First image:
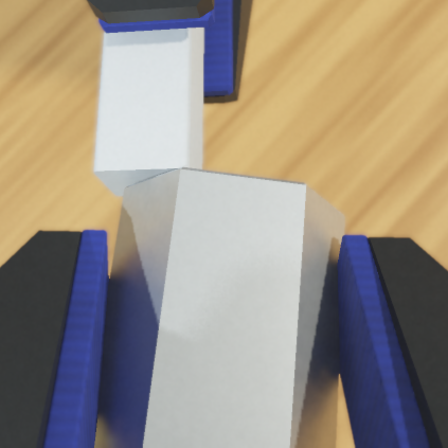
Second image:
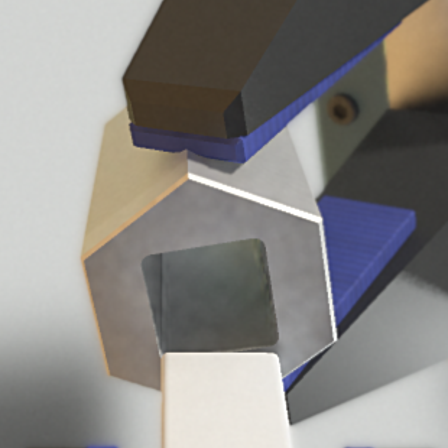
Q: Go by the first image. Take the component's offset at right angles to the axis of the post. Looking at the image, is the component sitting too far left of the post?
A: No
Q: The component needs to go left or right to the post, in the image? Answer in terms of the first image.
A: Left
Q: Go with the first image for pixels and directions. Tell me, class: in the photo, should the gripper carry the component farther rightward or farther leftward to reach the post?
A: It should carry it farther leftward.
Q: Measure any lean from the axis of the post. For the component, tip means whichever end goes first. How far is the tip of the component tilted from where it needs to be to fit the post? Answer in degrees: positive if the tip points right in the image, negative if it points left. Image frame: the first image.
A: +6°
